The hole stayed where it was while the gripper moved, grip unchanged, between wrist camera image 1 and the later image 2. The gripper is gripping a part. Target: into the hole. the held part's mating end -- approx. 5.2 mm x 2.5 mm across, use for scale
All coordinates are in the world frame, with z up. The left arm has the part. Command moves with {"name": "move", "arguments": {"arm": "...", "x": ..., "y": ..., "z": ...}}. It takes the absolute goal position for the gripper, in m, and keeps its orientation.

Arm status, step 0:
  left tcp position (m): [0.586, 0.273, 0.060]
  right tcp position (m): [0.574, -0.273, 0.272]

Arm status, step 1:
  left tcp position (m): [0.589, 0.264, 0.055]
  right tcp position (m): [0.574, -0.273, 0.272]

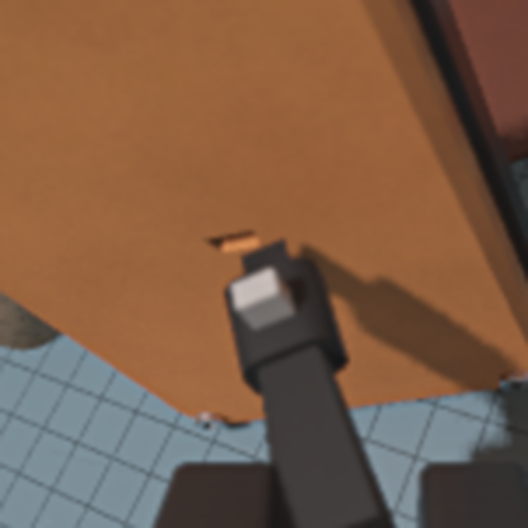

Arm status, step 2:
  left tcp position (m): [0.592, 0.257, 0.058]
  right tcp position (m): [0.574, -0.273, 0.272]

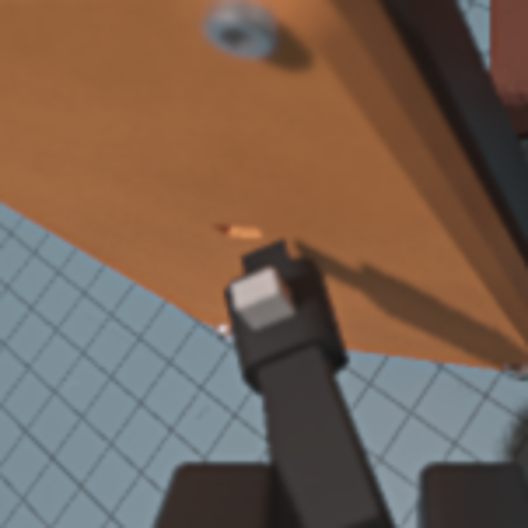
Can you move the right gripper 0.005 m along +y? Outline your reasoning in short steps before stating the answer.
Now at [0.574, -0.273, 0.272]
Move by [0.000, 0.005, 0.000]
x: 0.574 + 0.000 = 0.574
y: -0.273 + 0.005 = -0.268
z: 0.272 + 0.000 = 0.272
So: {"name": "move", "arguments": {"arm": "right", "x": 0.574, "y": -0.268, "z": 0.272}}
